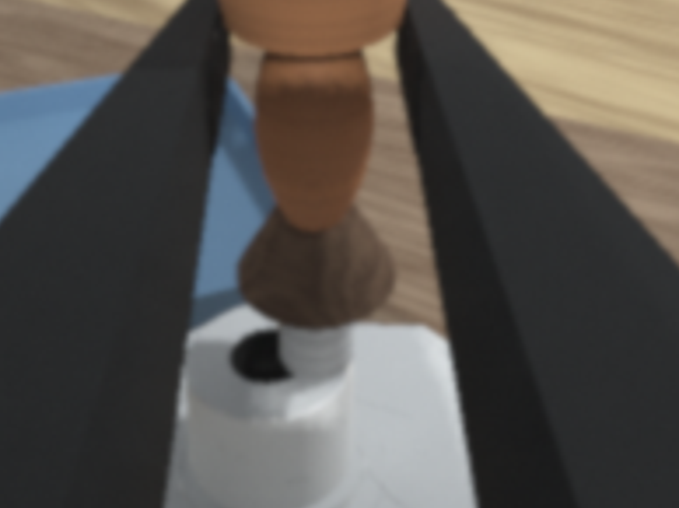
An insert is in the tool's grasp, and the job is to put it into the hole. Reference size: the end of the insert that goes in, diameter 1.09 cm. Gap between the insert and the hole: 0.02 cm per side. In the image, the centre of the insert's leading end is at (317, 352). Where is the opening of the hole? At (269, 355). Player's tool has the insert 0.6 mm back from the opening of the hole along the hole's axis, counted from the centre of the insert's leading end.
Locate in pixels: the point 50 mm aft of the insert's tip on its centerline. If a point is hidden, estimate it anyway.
(313, 43)

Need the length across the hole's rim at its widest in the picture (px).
77 px

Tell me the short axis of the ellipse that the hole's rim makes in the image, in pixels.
54 px

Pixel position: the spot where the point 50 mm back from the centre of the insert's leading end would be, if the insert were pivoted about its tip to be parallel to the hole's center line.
(312, 29)

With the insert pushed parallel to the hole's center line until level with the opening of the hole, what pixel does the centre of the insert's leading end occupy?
(317, 355)

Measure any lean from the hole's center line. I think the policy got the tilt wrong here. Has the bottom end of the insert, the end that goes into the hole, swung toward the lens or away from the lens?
away

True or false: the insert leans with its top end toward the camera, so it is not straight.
True

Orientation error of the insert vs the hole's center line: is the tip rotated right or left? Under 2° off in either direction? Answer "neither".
neither
